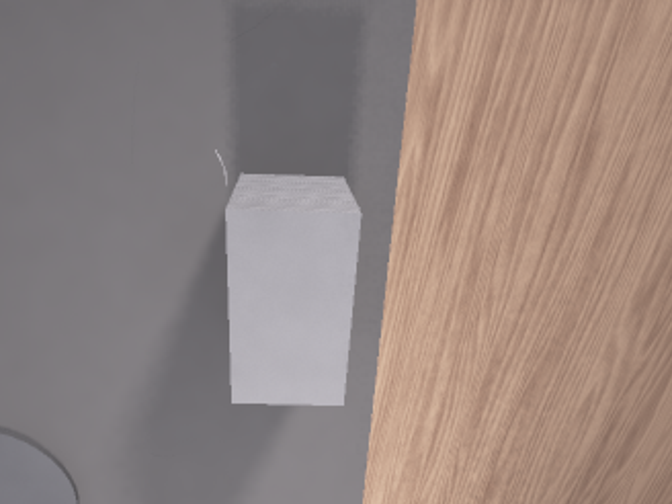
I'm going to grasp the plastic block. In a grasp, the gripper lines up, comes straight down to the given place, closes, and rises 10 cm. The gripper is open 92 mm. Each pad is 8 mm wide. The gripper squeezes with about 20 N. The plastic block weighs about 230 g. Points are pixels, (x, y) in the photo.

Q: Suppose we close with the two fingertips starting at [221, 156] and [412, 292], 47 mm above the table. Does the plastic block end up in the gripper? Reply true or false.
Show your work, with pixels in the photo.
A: Way in: clear.
The fingers overlap it by 23 mm from their tips.
They meet a corner or a slope.
That's too steep for friction to hold.
Answer: false
